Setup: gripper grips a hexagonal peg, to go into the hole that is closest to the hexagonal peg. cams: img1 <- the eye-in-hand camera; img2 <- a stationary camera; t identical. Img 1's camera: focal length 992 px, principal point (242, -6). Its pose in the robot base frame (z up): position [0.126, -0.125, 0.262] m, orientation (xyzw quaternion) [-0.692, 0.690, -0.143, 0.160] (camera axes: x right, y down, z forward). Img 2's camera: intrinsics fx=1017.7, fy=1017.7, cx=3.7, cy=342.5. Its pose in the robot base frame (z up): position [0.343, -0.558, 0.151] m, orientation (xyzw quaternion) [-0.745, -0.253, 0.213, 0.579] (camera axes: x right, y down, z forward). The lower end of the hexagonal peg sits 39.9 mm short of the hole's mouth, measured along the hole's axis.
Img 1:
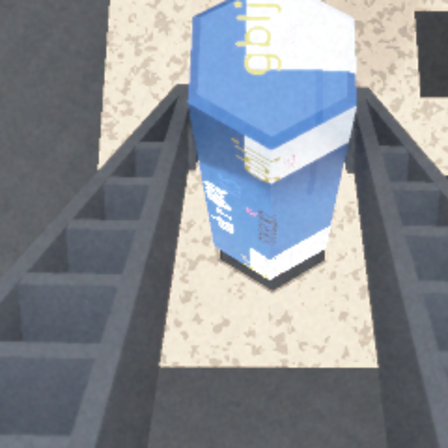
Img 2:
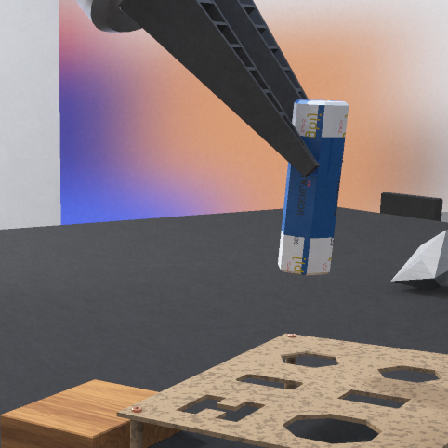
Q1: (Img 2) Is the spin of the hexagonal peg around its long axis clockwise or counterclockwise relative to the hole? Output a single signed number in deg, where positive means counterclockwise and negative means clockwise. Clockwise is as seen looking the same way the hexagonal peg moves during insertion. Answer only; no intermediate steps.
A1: -1

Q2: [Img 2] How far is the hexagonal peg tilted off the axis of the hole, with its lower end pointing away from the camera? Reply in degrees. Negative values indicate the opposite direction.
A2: 1

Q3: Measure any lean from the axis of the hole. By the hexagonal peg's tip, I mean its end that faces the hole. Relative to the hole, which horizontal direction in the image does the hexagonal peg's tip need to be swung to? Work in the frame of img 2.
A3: Right

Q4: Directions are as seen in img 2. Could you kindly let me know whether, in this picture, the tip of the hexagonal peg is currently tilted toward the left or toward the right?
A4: The tip is tilted toward the left.

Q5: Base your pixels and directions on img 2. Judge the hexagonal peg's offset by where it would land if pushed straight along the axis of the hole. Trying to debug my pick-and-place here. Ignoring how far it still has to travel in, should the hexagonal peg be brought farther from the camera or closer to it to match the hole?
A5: Closer

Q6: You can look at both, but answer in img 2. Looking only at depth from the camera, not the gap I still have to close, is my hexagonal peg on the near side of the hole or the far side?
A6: It's on the far side.

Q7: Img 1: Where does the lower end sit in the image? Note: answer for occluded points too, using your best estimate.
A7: (270, 216)

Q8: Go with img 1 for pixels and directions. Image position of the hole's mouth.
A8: (272, 228)

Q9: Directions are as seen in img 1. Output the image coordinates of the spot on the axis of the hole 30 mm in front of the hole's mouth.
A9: (273, 198)

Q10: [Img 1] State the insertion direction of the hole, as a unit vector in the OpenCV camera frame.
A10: [0.02, 0.42, 0.91]

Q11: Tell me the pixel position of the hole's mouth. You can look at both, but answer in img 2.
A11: (310, 359)

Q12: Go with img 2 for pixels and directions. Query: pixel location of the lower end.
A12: (303, 270)

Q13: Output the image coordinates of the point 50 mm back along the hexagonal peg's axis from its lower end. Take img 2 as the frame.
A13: (315, 156)

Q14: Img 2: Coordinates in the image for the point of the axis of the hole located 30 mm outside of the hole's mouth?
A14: (313, 293)

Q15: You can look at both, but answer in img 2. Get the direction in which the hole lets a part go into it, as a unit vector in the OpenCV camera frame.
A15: [0.02, 0.97, 0.24]

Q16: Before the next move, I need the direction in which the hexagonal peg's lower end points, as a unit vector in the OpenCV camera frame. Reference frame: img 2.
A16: [-0.02, 0.96, 0.28]

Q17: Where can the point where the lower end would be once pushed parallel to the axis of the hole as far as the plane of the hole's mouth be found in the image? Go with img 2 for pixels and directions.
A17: (299, 357)

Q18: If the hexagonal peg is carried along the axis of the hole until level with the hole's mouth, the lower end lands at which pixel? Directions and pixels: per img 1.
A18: (269, 254)

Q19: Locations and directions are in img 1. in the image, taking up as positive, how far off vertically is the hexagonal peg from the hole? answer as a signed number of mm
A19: -6 mm

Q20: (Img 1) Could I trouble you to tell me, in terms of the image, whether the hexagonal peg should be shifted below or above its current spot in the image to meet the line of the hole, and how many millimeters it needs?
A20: Above, 6 mm
